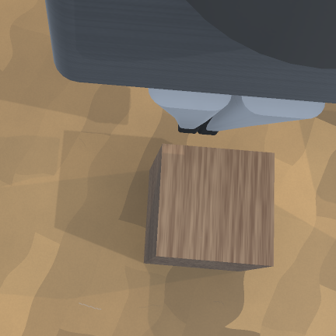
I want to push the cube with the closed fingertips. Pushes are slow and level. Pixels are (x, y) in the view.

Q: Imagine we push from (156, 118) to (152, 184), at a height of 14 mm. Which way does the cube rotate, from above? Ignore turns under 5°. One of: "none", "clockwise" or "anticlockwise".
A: anticlockwise
